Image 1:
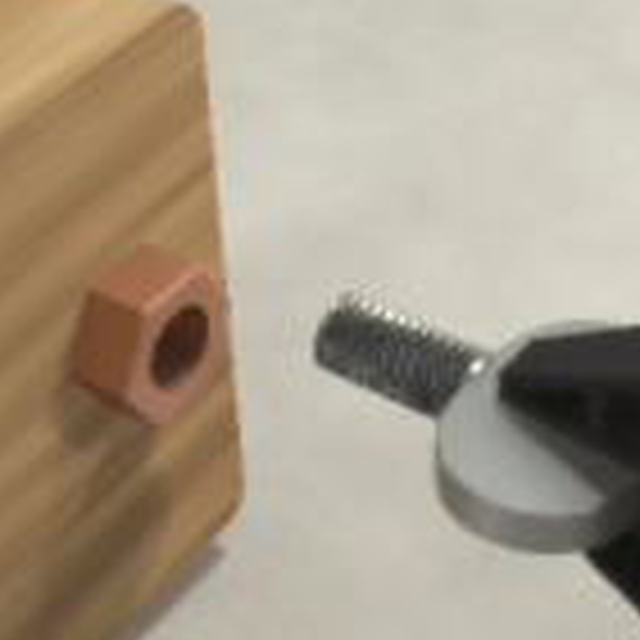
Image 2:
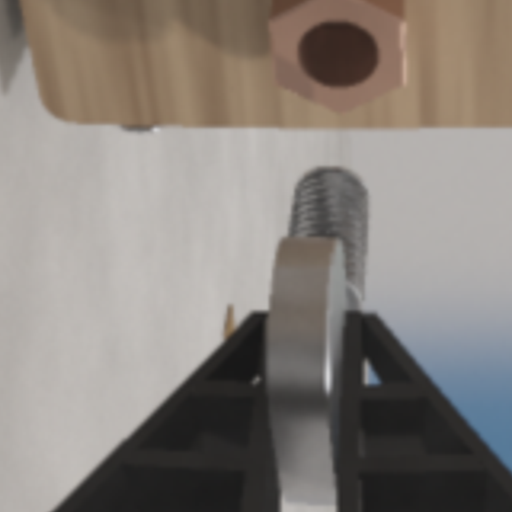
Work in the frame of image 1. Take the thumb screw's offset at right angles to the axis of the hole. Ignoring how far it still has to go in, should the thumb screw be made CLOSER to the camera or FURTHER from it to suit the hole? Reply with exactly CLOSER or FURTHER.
CLOSER
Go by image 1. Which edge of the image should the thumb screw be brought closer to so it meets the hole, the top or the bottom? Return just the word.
bottom
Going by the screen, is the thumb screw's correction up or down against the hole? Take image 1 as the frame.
The correction is down on the screen.
